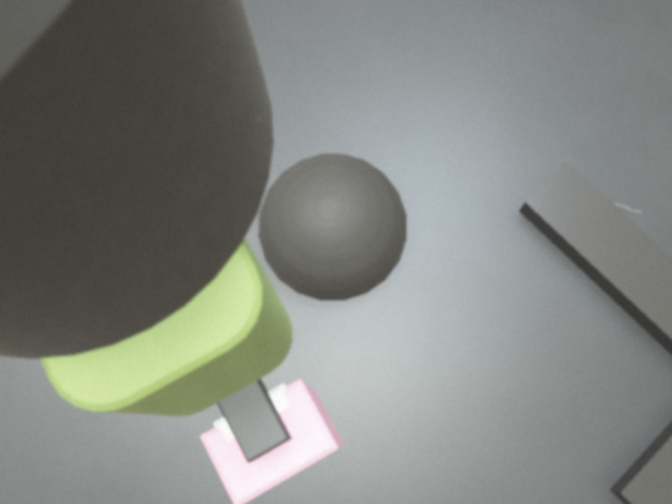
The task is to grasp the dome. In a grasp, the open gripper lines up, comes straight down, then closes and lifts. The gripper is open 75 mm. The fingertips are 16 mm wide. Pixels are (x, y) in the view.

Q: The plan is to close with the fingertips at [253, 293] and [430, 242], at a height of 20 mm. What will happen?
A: It slips out of the fingers as they lift.
